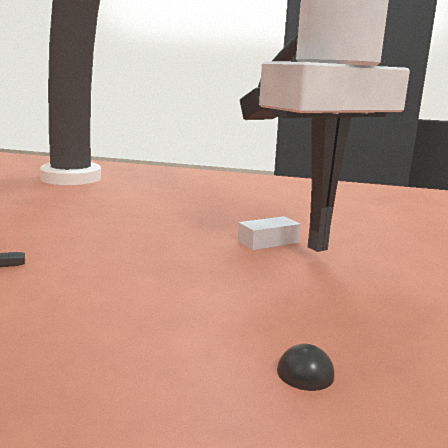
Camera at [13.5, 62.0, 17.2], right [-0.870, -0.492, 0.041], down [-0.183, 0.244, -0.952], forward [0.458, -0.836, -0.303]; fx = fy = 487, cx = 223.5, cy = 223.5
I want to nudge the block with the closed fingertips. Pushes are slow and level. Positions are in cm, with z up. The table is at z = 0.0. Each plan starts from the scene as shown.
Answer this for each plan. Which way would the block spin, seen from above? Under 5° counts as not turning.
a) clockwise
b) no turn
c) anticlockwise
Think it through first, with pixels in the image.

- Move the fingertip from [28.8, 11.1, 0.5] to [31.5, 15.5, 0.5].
Center of mass: [269, 232]
Path: [322, 229] to [284, 235]
The line of the push goes through the center of mass.
That leaves almost no lever to turn it.
Answer: b

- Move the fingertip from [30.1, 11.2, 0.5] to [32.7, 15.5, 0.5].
Center of mass: [269, 232]
Path: [311, 227] to [274, 232]
Looking along the push, its line passes 1.0 cm right of the center of mass.
Pushing on the right turns it counterclockwise.
Answer: c

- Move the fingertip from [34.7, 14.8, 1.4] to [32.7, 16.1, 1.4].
Center of mass: [269, 232]
Path: [260, 220] to [273, 226]
Looking along the push, its line passes 0.9 cm left of the center of mass.
Pushing on the left turns it clockwise.
Answer: a
